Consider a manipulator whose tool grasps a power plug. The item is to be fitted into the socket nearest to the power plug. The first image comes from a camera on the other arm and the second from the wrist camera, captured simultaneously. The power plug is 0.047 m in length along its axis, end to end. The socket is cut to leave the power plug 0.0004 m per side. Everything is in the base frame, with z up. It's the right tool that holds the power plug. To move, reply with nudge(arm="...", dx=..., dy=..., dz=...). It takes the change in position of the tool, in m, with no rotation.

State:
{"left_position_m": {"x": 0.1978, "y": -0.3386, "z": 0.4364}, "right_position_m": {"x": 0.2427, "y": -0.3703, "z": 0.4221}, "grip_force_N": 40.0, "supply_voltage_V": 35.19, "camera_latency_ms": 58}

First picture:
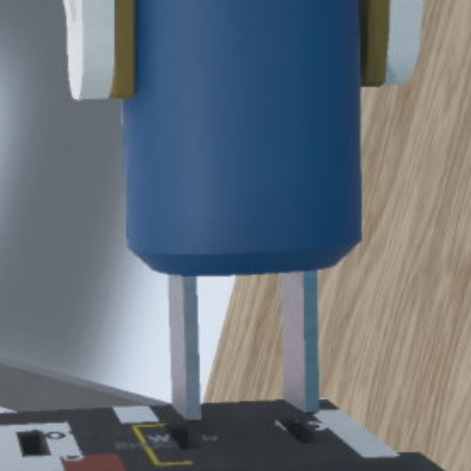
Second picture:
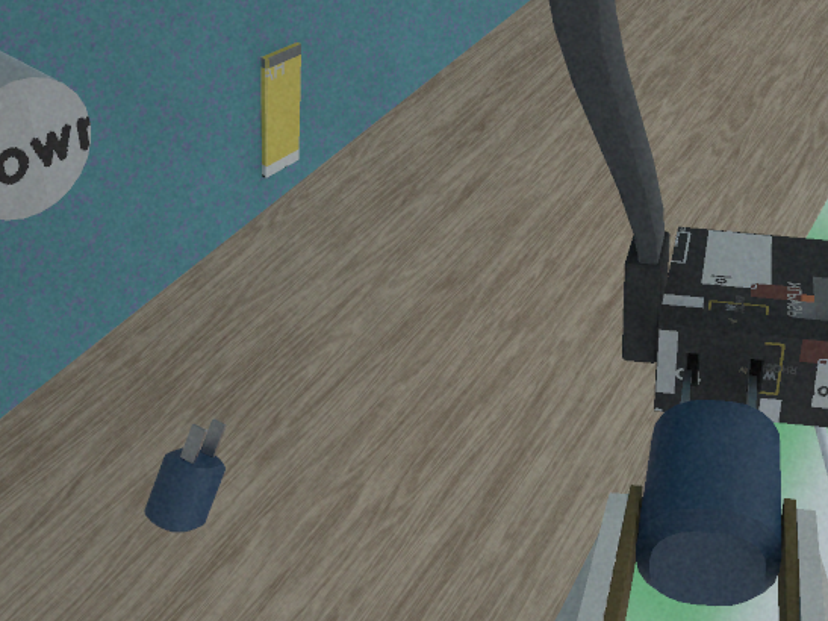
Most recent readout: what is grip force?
40.0 N
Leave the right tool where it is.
nudge(arm="right", dx=0.0000, dy=0.0000, dz=0.0000)
